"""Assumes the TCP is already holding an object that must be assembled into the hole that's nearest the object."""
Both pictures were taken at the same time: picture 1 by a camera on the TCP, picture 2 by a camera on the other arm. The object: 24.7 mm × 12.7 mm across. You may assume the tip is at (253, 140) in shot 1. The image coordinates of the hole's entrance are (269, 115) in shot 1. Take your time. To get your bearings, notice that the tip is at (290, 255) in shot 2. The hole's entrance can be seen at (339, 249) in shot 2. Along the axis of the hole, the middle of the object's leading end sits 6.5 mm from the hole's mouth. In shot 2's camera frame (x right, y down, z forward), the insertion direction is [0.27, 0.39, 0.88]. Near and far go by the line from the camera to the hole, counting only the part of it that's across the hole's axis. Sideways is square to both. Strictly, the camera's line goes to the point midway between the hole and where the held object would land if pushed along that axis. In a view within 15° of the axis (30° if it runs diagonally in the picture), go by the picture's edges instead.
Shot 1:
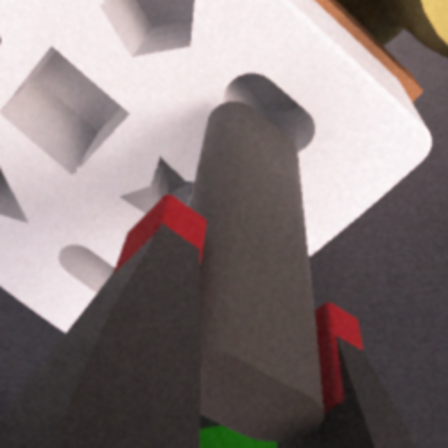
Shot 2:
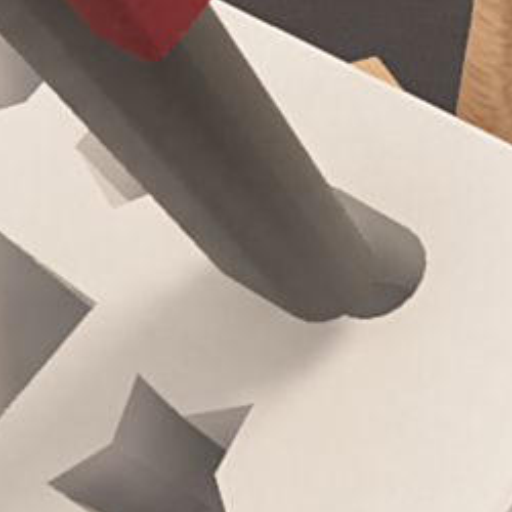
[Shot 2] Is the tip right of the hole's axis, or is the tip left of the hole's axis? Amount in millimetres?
5.4 mm left

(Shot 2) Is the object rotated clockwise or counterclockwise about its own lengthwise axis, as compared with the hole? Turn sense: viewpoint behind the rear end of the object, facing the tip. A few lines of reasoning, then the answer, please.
Across its tip, its midline runs from (259, 295) to (321, 215)
Matched to the hole, that would run from (257, 294) to (322, 216)
So it's rolled about 2° counterclockwise
So: counterclockwise

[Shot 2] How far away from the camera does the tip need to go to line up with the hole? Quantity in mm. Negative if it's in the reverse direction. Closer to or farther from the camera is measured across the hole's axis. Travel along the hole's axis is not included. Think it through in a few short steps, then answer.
Shot 2: tip at (290, 255), hole at (339, 249)
Shot 1: tip at (253, 140), hole at (269, 115)
Let g be the gap along the axis, d the offset away from shot 2's camera, and s the offset to the right in shot 2
s ≈ -5.4 mm
In shot 2 it looks 2.8 mm out along the axis: 0.61 g + 0.79 d + 0.02 s = 2.8
In shot 1 it looks 6.1 mm out along the axis: 0.41 g - 0.8 d - 0.43 s = 6.1
Solving: g = 6.5 mm, d = -1.4 mm
So: 1.4
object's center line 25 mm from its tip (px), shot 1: (250, 196)
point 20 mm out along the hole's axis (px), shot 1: (270, 153)
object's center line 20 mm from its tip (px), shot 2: (215, 161)
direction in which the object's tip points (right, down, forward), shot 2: [0.27, 0.39, 0.88]
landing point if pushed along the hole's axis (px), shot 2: (310, 280)
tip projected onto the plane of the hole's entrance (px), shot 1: (253, 128)

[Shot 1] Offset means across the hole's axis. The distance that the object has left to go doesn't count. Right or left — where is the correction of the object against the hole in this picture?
Right

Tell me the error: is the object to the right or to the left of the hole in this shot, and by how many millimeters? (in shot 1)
To the left, 3.9 millimeters
